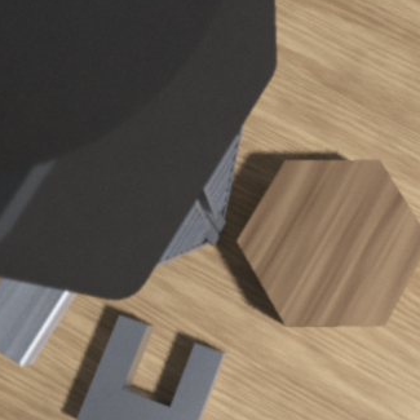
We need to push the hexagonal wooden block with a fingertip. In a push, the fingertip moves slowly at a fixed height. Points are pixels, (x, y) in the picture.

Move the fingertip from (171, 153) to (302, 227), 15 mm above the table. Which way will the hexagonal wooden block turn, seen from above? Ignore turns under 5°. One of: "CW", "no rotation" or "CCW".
no rotation
